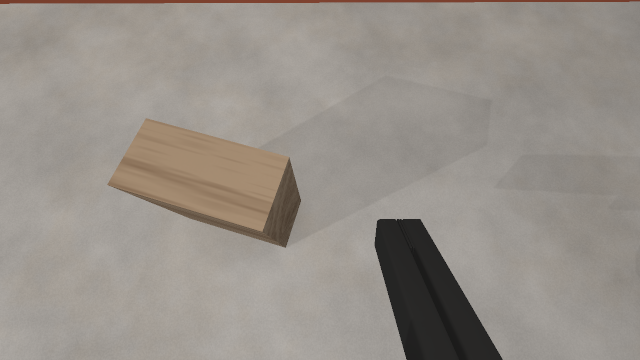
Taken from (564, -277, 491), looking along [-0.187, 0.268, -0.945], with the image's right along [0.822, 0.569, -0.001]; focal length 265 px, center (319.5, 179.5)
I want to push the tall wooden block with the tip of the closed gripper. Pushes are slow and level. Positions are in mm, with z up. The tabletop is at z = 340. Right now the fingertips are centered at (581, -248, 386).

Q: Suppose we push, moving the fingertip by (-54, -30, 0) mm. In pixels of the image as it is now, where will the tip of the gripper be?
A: (243, 216)

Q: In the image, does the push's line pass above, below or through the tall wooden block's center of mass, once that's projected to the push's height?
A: Below it

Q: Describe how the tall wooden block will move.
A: It slides, and turns clockwise by about 15° (seen from above).

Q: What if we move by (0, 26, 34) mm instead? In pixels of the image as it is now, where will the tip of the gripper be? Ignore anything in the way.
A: (470, 145)

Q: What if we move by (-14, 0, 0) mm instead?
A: (366, 212)
